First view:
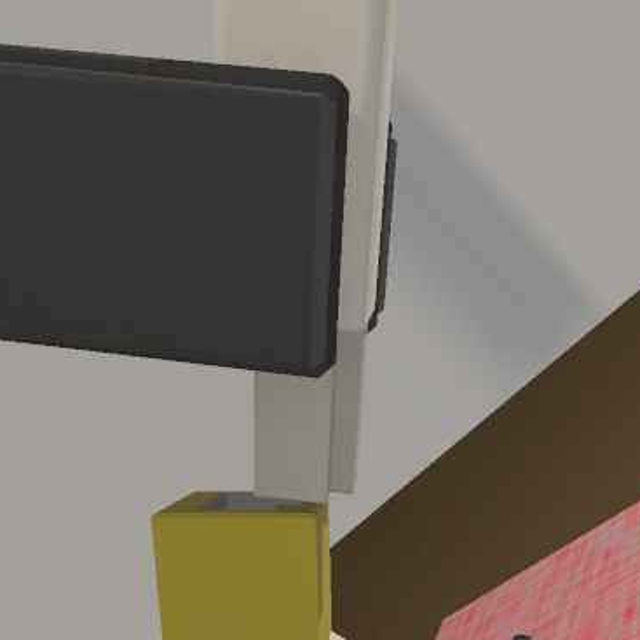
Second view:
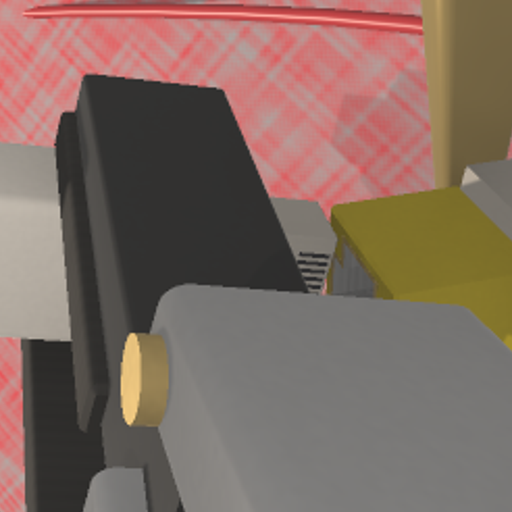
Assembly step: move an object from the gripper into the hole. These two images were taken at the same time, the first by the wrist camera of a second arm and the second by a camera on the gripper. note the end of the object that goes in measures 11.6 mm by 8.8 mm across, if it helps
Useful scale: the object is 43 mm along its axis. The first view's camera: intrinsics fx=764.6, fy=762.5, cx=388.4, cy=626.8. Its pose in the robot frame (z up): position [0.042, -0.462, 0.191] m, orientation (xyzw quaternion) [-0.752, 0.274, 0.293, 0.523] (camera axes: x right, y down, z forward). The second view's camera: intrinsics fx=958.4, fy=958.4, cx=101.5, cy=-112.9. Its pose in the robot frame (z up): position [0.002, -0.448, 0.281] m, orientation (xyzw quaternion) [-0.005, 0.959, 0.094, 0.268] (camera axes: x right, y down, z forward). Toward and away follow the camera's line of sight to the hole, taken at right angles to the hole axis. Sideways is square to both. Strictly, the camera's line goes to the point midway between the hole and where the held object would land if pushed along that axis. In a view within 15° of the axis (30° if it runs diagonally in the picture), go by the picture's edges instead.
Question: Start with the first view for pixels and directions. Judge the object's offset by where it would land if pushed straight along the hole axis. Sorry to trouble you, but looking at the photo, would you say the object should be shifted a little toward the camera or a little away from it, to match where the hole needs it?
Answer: away

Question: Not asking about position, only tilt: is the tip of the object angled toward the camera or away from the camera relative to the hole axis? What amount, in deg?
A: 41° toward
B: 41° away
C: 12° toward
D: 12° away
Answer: D

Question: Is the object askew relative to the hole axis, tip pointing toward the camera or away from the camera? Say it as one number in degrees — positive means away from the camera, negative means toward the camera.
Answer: 12

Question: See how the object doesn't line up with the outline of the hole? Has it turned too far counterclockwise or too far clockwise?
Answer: clockwise

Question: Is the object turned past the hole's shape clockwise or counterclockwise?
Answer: clockwise

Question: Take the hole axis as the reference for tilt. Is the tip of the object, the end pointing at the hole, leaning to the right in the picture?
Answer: No
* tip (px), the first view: (299, 481)
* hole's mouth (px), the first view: (247, 501)
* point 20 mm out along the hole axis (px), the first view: (235, 286)
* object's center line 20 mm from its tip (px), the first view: (306, 255)
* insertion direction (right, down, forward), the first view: [0.00, 0.95, 0.30]
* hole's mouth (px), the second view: (356, 309)
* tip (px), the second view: (316, 263)
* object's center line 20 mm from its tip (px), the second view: (143, 249)
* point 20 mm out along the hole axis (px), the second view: (177, 340)
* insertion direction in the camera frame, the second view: [0.98, -0.08, 0.20]
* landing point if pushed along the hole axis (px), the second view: (334, 260)
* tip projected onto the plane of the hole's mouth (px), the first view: (299, 504)
